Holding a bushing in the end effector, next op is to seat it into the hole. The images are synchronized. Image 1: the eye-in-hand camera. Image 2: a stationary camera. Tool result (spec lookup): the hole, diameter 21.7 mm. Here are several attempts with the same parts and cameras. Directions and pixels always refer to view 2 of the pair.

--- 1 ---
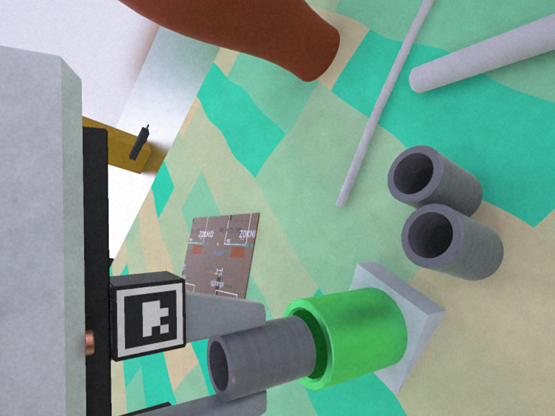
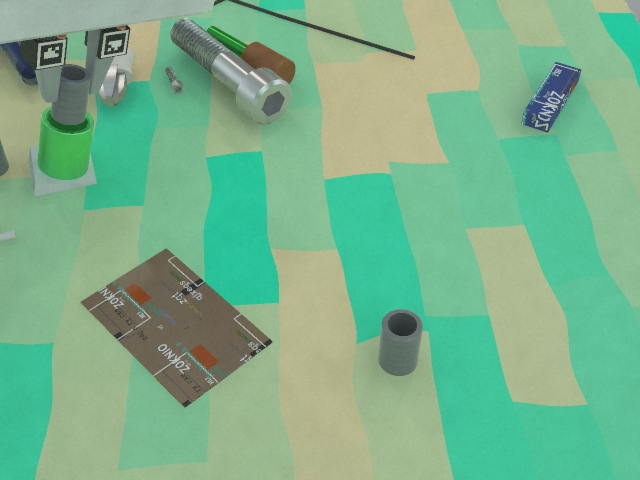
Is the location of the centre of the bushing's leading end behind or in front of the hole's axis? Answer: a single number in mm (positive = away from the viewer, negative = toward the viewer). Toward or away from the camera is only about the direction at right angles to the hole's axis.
0.0
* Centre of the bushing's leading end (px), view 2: [68, 114]
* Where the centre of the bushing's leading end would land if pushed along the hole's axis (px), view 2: [68, 118]
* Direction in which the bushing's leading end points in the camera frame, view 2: [-0.27, 0.73, 0.63]
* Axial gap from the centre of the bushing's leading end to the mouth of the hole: 2.6 mm

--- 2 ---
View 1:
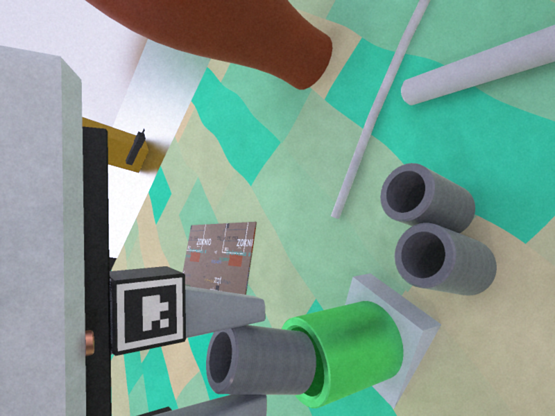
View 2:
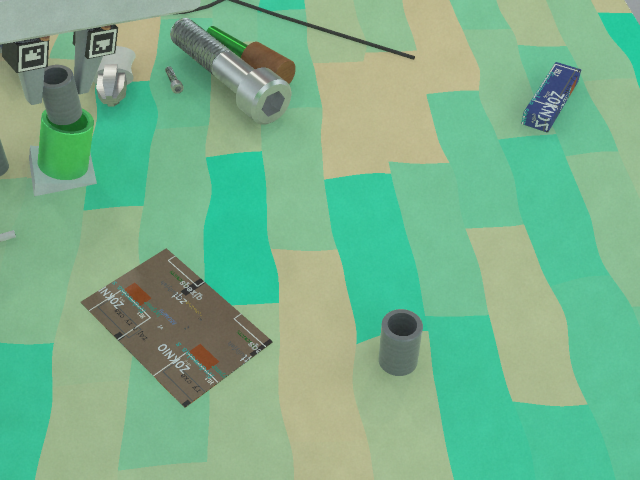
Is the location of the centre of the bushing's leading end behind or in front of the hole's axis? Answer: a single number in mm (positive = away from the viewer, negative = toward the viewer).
0.7
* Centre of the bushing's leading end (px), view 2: [64, 113]
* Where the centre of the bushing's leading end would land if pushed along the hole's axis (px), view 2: [64, 117]
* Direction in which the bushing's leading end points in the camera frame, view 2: [-0.04, 0.61, 0.79]
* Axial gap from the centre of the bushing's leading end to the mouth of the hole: 3.0 mm

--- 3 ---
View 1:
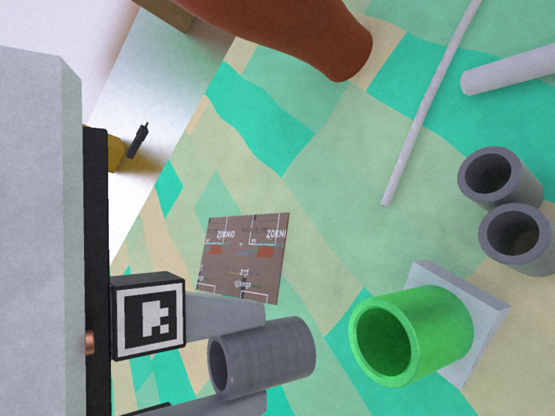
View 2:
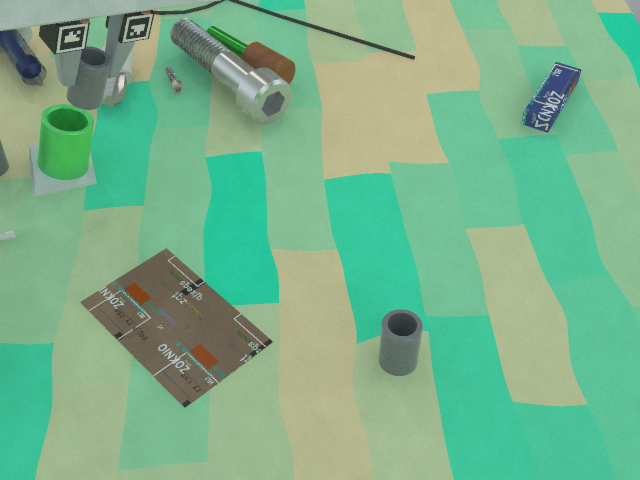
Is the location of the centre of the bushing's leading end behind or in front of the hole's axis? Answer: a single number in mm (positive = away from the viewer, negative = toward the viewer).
-11.5
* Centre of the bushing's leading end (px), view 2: [84, 98]
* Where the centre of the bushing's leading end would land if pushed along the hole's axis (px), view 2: [80, 132]
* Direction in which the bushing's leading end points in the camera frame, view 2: [-0.33, 0.66, 0.67]
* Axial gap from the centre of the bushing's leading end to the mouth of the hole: 23.2 mm

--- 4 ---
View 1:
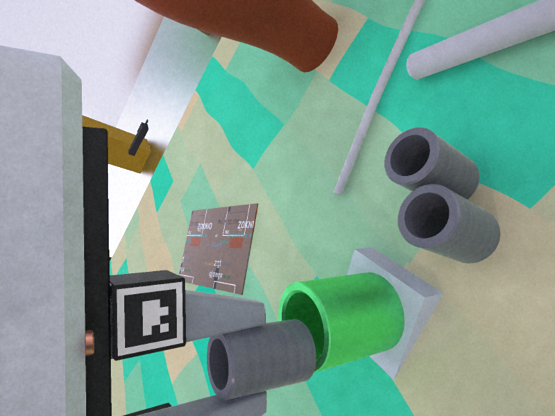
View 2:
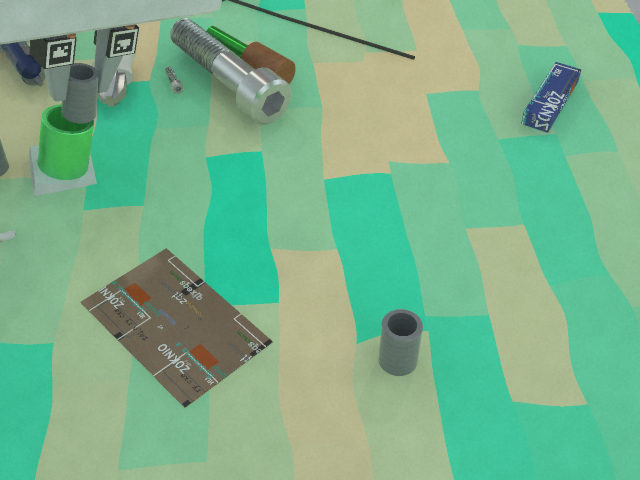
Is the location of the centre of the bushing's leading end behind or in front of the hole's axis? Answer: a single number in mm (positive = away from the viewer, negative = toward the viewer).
4.3
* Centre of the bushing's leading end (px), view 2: [79, 112]
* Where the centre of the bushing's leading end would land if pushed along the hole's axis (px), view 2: [78, 115]
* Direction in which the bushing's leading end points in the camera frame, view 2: [-0.22, 0.70, 0.67]
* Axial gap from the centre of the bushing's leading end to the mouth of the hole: 1.9 mm

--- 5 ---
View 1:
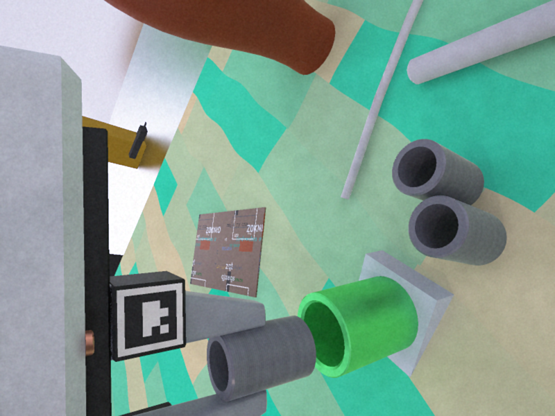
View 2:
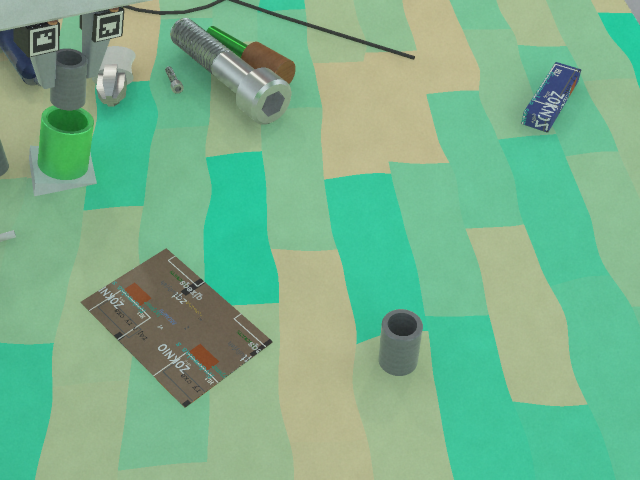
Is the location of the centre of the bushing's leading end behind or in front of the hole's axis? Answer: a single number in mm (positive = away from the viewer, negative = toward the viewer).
1.8
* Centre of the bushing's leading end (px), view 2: [67, 99]
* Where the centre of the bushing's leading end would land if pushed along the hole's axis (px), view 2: [66, 116]
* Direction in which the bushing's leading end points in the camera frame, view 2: [-0.22, 0.70, 0.68]
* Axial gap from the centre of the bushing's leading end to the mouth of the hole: 11.3 mm
